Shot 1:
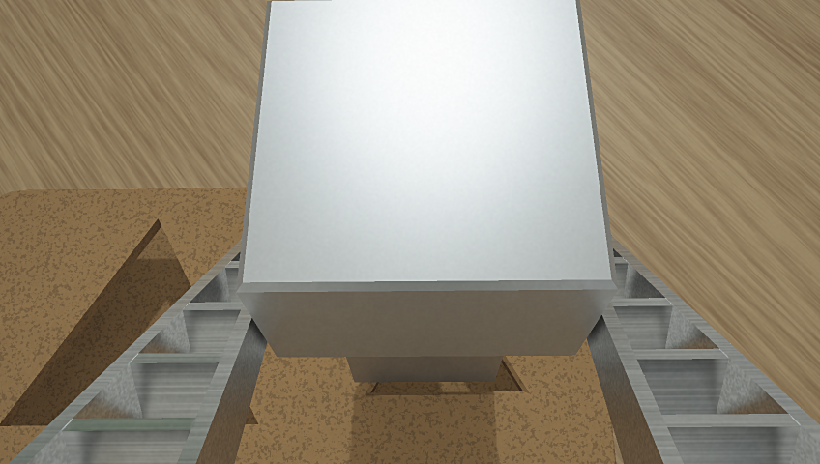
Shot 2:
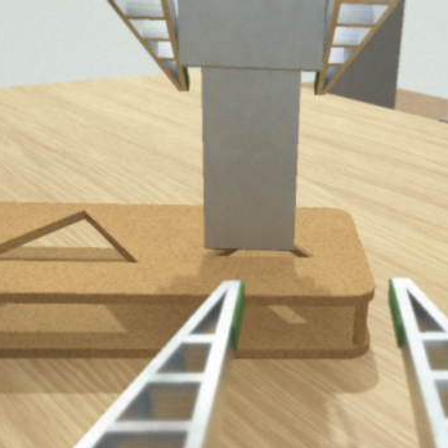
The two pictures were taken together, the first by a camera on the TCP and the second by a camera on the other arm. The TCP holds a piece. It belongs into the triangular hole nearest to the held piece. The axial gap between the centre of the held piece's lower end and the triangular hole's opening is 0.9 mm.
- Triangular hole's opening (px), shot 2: (263, 245)
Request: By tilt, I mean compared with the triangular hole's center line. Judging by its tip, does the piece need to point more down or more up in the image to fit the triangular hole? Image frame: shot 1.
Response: up
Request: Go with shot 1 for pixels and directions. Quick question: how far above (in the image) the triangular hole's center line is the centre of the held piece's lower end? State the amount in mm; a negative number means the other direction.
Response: +1
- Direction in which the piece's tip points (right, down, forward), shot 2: [-0.04, 0.90, 0.43]
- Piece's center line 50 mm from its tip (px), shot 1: (424, 275)
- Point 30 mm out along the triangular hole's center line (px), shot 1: (448, 316)
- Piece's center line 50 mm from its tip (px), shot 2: (251, 125)
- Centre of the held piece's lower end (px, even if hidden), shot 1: (423, 343)
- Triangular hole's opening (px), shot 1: (445, 348)
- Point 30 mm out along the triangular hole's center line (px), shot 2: (264, 178)
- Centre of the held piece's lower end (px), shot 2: (249, 242)
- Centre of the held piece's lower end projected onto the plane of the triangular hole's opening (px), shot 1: (424, 344)
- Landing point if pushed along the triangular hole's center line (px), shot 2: (249, 243)
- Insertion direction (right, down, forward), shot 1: [0.02, 0.40, 0.92]
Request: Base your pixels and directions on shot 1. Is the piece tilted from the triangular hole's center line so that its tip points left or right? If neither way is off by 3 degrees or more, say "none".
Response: none
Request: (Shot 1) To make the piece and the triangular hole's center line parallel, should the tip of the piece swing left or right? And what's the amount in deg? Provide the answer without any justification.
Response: 0 degrees
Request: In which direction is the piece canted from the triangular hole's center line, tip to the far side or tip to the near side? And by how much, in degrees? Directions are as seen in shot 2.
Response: Near side, 2 degrees
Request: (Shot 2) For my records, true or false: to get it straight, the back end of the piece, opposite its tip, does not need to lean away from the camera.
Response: True
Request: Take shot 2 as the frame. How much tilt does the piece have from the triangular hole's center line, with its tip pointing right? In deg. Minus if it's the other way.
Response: 0
